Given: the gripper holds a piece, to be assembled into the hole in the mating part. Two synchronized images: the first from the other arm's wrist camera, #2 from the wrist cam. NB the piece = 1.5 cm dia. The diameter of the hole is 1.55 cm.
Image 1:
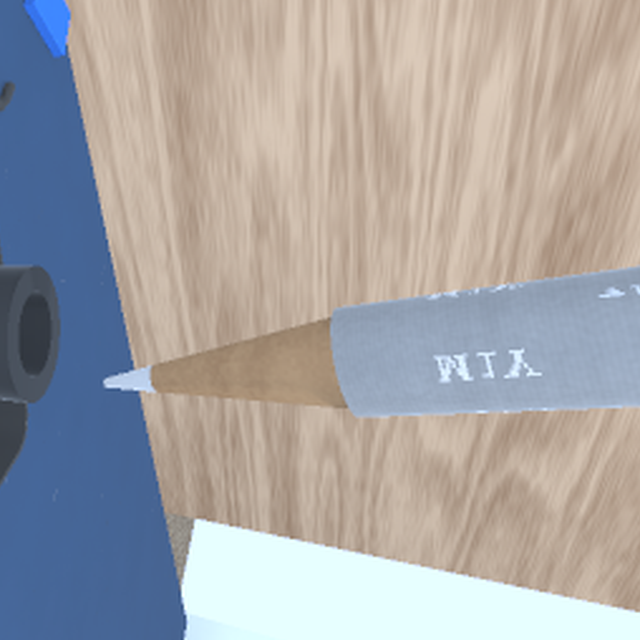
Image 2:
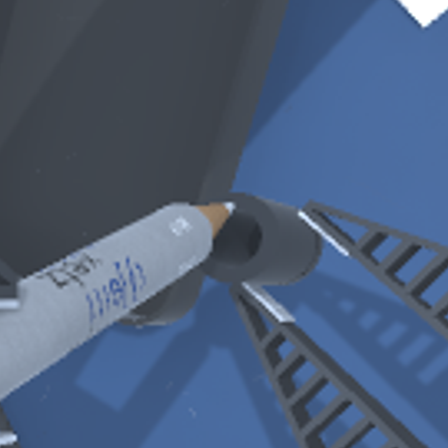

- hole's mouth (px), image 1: (35, 334)
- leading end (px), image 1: (106, 382)
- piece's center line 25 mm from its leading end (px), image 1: (263, 369)
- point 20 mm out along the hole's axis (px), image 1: (153, 340)
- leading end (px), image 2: (231, 205)
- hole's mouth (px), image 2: (232, 238)
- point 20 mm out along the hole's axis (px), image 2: (206, 234)
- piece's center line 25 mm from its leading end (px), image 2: (197, 226)
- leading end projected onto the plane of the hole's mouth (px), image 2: (246, 209)
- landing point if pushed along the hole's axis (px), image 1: (40, 376)

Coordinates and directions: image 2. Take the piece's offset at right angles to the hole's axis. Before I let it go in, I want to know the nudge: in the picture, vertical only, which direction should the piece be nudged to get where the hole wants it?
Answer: Down

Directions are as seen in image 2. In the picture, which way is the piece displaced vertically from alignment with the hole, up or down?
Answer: Up

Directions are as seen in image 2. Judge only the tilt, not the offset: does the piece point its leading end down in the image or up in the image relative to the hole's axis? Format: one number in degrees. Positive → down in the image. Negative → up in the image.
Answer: -15

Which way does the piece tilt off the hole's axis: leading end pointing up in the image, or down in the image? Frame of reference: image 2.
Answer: up

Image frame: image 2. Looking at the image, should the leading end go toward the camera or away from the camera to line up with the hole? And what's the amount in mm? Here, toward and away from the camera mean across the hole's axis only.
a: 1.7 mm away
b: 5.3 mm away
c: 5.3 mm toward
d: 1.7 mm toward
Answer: a

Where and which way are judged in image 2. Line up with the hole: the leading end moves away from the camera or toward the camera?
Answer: away
